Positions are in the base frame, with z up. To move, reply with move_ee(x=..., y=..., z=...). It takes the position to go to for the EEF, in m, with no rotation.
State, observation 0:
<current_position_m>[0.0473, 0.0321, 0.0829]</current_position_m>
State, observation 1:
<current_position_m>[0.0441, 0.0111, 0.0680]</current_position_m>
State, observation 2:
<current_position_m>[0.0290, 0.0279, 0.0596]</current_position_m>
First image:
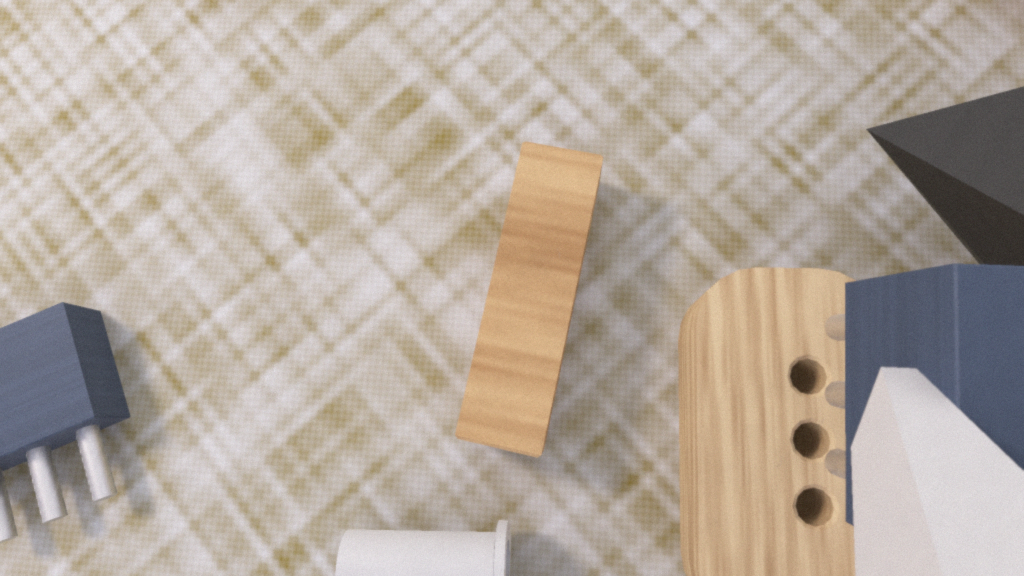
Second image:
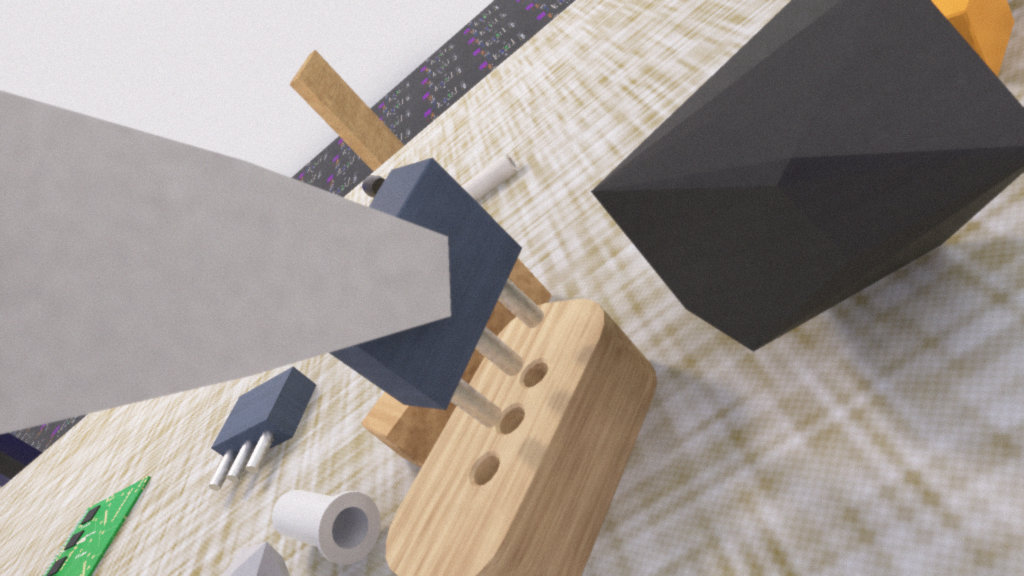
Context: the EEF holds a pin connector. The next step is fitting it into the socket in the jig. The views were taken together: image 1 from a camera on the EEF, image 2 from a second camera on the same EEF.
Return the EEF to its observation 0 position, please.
move_ee(x=0.0473, y=0.0321, z=0.0829)
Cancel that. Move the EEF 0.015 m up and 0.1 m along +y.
move_ee(x=0.0290, y=0.1279, z=0.0746)
